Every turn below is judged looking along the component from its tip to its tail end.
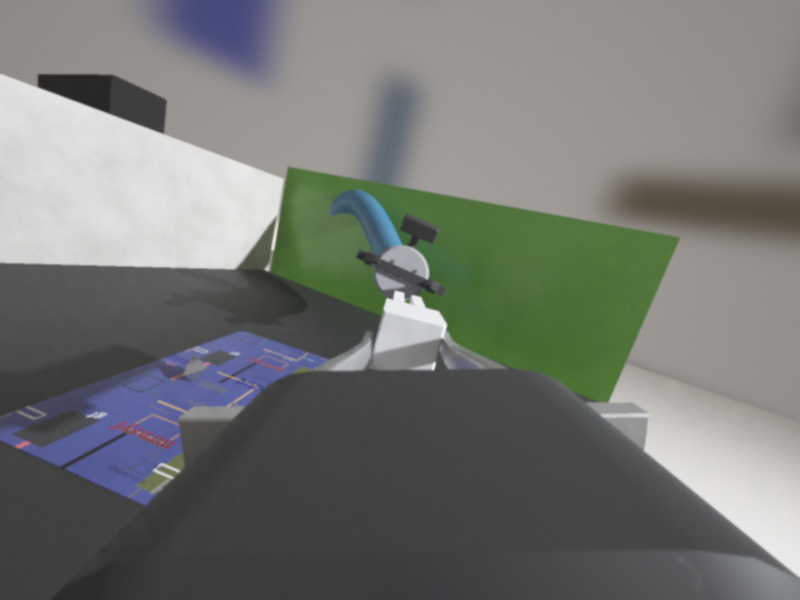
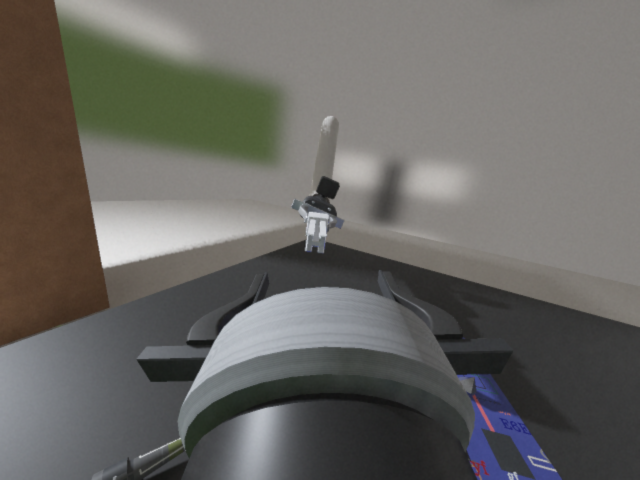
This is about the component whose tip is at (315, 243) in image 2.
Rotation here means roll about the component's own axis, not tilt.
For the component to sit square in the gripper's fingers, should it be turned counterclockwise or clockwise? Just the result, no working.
clockwise

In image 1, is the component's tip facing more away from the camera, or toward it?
away

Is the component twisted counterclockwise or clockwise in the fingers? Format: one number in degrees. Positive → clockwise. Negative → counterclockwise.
-15
